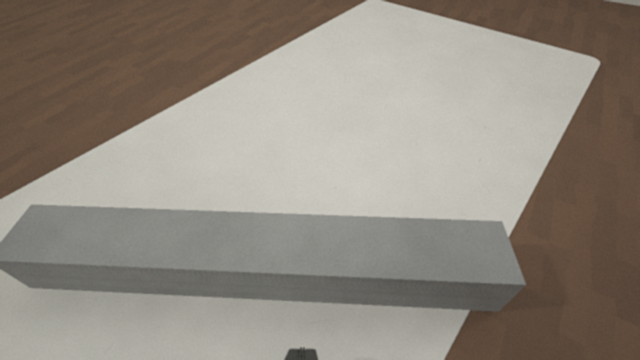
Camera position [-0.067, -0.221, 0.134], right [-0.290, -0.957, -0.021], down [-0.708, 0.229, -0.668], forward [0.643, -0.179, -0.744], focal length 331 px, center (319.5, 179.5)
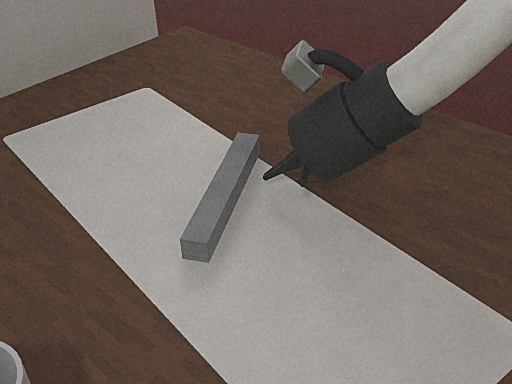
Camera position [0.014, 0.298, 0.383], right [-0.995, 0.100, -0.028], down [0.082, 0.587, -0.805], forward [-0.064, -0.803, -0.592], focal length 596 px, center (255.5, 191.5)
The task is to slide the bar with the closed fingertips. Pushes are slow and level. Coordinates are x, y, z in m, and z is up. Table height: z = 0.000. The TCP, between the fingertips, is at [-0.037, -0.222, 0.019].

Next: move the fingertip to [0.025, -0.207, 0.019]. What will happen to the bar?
It slides along with almost no turn.

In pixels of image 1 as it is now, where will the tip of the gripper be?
[232, 215]

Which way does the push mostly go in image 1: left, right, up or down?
up

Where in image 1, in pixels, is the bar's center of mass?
[256, 255]

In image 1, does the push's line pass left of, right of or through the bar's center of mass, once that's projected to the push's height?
Through it

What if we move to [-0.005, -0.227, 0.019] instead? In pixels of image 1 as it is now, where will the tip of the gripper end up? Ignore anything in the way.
[294, 261]
